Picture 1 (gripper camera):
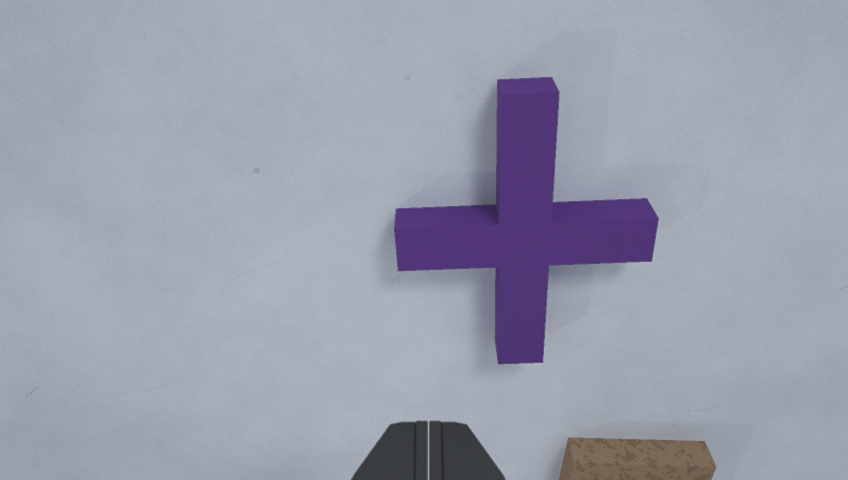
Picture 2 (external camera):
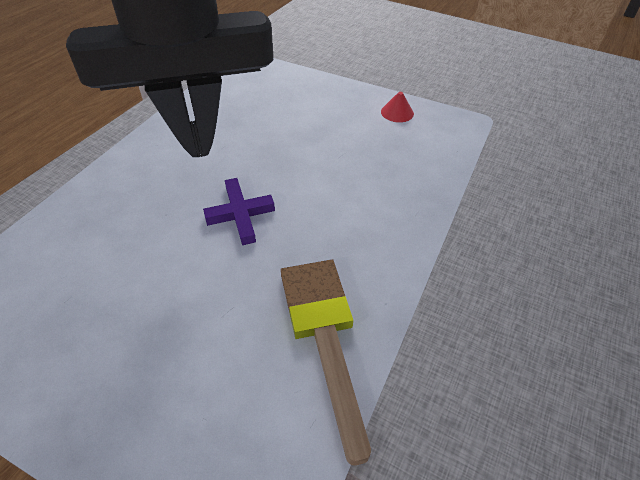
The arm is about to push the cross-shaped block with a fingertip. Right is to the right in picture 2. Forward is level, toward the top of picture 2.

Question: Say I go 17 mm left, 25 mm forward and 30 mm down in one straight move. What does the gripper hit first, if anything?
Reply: Nothing
